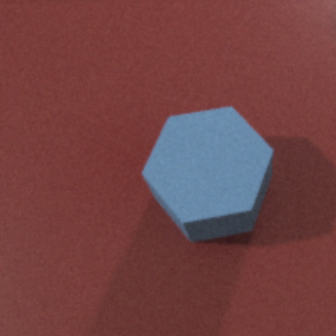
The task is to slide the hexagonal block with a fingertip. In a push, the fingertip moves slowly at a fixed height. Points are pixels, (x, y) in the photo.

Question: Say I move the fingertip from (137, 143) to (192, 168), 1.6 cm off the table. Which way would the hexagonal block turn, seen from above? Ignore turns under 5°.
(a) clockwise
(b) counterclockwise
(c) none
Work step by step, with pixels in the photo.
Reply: In the photo, it goes mostly right.
The center of mass is at (211, 174).
The push's line passes through the center of mass.
Pushing right, through the center of mass, slides it with almost no turn.
Answer: c
